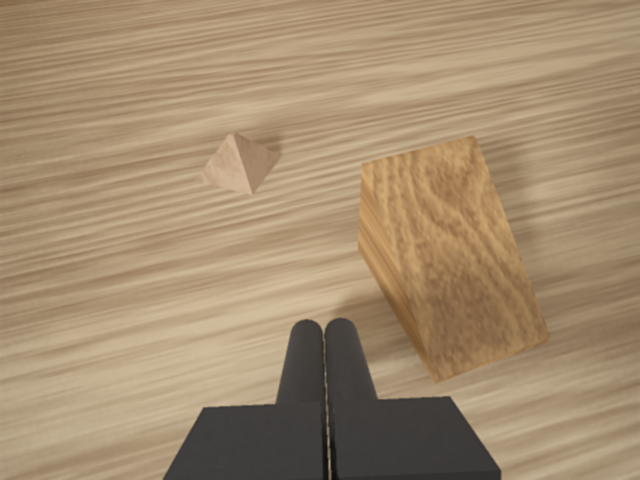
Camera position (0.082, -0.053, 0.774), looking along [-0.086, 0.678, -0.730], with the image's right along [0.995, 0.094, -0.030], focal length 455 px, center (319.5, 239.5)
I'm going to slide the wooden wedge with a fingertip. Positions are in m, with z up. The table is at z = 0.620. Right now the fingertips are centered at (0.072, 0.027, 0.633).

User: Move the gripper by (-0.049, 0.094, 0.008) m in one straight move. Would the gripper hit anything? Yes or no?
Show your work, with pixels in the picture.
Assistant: Path of the gripper's tip: (324, 347) to (239, 159)
Height above the table: 0.013 m to 0.021 m
Nothing is in the way.
Answer: No

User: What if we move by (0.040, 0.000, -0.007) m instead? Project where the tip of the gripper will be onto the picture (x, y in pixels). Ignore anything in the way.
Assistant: (438, 365)
